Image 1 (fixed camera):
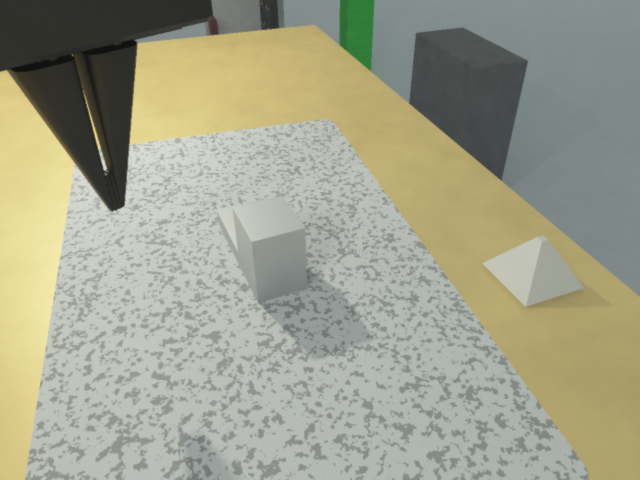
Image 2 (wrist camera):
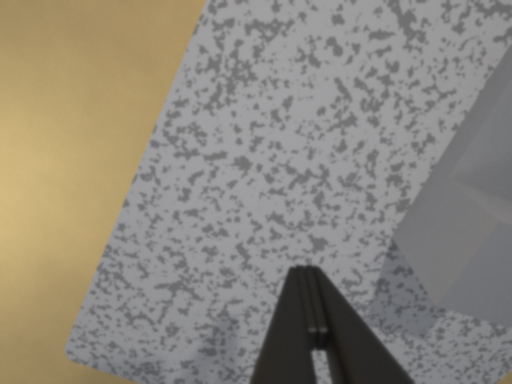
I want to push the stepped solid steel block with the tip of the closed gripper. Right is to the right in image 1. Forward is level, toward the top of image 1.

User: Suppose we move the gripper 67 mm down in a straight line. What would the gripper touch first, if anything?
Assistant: Nothing
